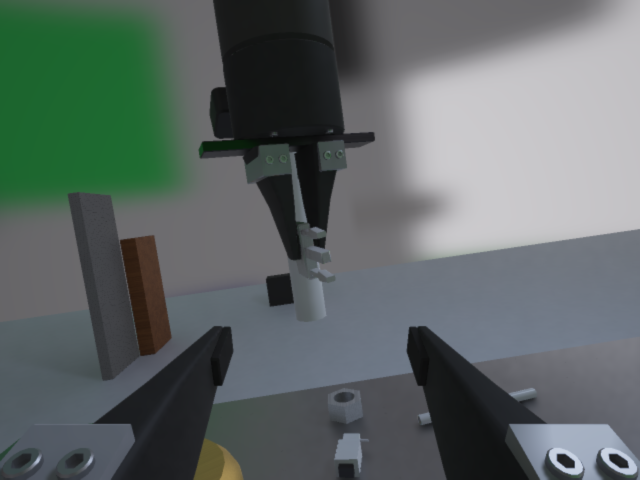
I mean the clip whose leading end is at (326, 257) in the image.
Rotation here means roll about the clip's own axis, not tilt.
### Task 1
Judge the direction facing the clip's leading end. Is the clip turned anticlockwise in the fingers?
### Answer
Yes
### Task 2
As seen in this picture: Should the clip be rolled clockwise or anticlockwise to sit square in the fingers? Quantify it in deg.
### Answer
Clockwise, 5.5°
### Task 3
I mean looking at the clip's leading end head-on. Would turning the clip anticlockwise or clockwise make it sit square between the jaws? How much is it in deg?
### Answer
Clockwise, 5.5°
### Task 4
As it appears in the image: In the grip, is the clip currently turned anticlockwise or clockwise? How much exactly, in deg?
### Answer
Anticlockwise, 5.5°
